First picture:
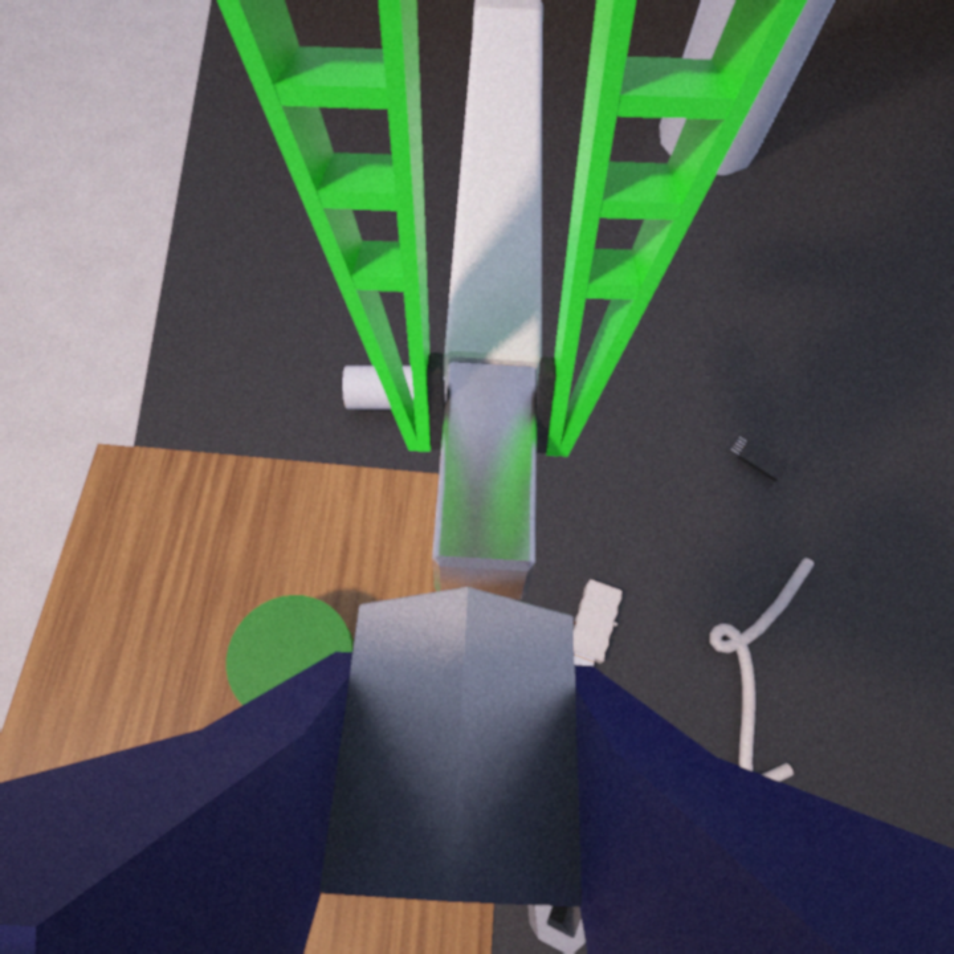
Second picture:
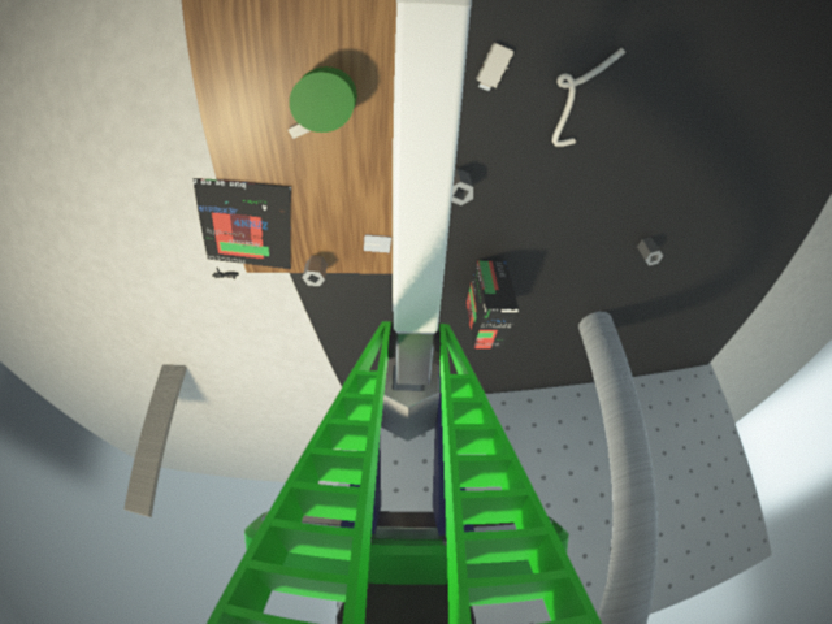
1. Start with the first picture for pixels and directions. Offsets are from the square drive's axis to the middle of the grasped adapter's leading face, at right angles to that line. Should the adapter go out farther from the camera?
No

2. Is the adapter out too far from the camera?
Yes

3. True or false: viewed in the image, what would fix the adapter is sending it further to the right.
True

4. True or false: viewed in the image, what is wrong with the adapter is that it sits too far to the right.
False

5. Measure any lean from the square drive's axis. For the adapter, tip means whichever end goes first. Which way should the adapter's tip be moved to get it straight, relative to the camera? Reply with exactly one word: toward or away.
toward
